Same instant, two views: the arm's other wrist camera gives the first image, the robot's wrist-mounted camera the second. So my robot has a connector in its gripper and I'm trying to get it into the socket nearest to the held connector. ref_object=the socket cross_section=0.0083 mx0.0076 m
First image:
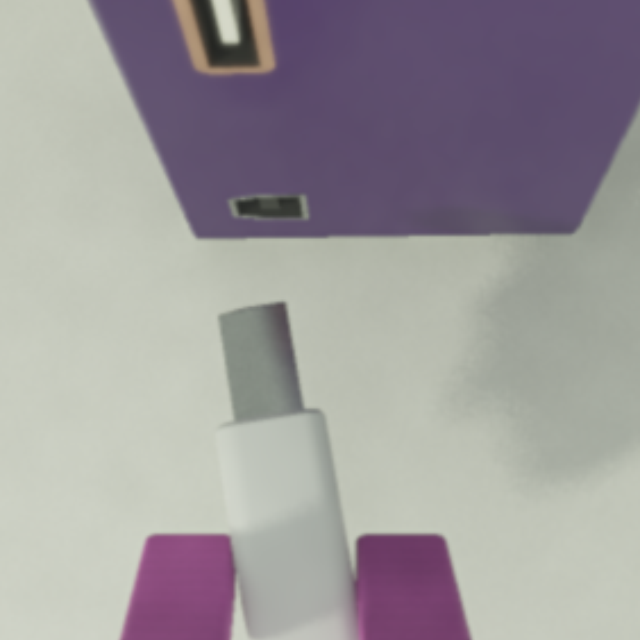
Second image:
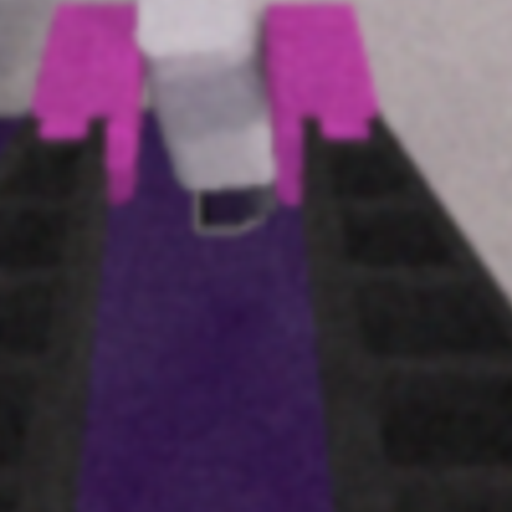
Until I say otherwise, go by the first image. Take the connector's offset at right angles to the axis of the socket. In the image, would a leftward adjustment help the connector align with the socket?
No

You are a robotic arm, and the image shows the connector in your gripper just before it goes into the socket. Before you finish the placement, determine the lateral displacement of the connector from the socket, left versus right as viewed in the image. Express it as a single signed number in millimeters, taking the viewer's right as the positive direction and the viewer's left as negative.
-2 mm

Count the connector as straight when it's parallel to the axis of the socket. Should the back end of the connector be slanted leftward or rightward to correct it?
It should be slanted leftward.

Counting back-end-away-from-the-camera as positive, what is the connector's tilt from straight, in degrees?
-2 degrees

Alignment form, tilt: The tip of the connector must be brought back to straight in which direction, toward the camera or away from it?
The tip must be brought back 2° toward the camera.

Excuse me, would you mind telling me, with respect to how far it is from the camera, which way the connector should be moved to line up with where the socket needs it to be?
Farther from the camera

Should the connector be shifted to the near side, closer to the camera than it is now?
No
